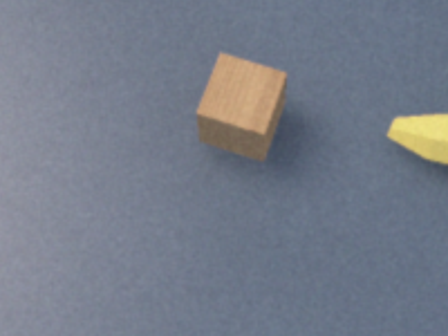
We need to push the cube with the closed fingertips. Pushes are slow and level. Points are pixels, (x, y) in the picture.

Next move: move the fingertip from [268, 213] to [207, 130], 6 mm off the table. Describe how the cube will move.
It slides, and turns clockwise by about 25° (seen from above).
